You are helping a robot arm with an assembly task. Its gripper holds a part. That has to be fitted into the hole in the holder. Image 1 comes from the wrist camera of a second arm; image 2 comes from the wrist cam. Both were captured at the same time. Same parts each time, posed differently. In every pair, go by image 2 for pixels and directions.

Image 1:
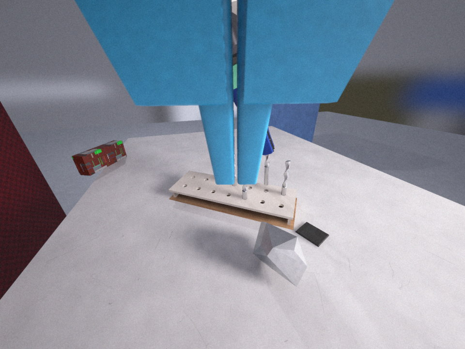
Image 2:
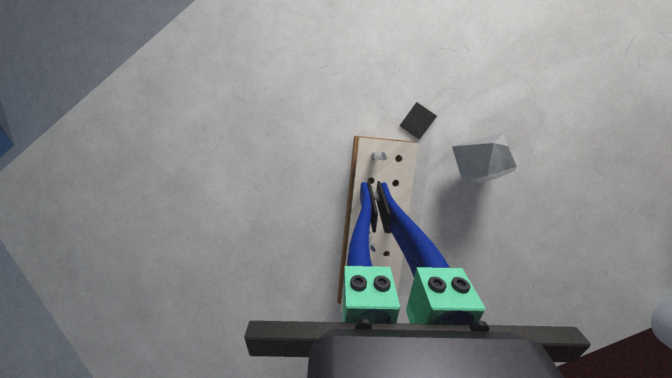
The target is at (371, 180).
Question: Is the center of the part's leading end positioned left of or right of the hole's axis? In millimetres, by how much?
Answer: Left, 7 mm

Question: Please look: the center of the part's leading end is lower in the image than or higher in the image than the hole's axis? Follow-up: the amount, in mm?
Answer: Lower, 1 mm

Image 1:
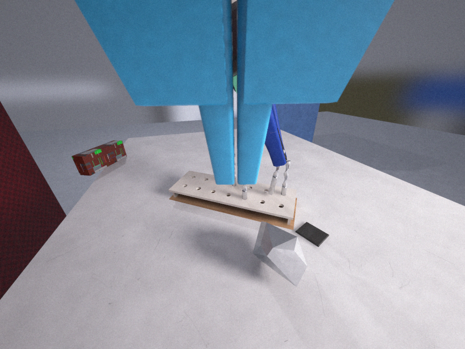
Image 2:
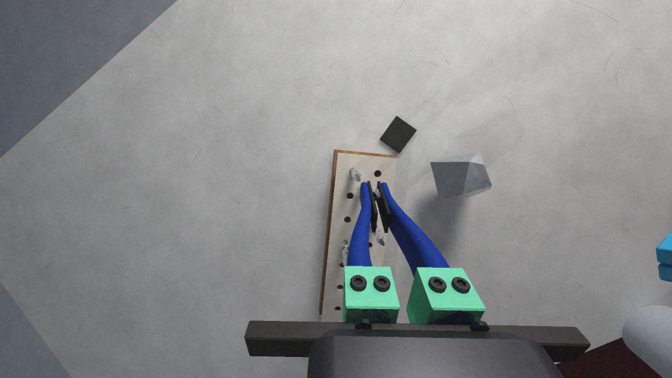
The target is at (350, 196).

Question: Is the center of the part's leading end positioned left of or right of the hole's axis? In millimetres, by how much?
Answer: Right, 8 mm

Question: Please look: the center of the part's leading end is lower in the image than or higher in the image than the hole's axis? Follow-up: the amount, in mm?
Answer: Higher, 6 mm
